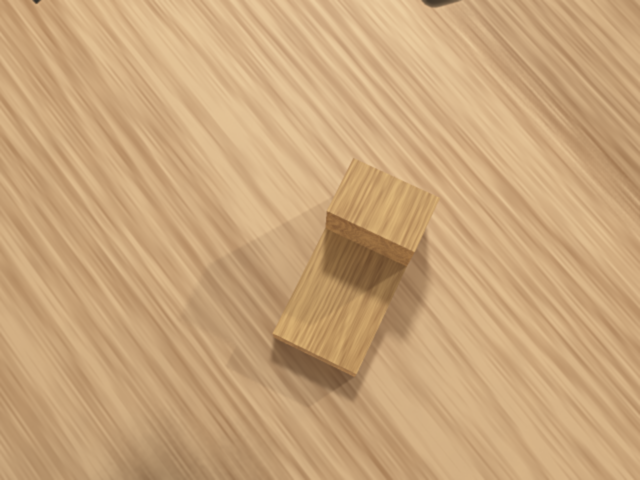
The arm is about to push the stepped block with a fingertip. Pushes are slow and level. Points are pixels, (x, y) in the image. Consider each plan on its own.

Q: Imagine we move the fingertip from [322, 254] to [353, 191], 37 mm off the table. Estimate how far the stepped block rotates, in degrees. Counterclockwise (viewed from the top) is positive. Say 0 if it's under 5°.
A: -22

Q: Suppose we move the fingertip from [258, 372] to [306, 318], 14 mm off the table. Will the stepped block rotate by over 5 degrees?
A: No

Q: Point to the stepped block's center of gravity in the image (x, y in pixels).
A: [363, 251]
